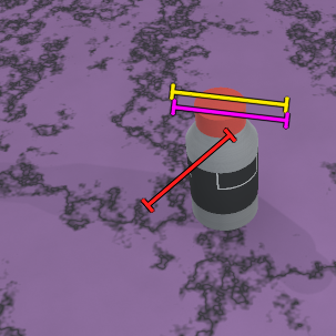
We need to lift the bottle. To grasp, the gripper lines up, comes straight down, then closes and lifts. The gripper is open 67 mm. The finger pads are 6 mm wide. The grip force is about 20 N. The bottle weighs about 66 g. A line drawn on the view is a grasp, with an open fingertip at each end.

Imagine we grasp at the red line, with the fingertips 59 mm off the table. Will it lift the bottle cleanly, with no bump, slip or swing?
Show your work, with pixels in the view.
Open fingertips: (147, 205) and (229, 135)
Way in: a finger hits the bottle at (226, 100).
Answer: No.
